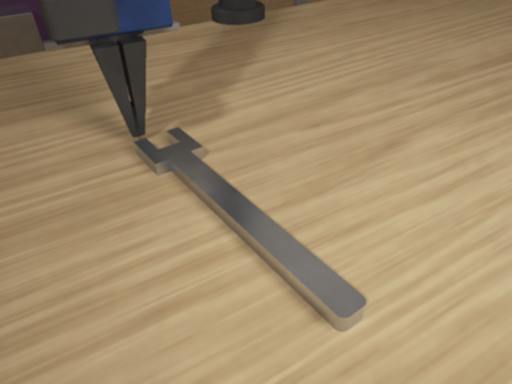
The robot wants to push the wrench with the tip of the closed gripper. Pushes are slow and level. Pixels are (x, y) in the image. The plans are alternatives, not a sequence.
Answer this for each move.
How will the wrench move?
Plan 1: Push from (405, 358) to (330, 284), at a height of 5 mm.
It slides along with almost no turn.
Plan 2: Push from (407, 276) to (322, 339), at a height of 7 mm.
It slides, and turns clockwise by about 10° (seen from above).
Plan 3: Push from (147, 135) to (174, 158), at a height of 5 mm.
It slides along with almost no turn.
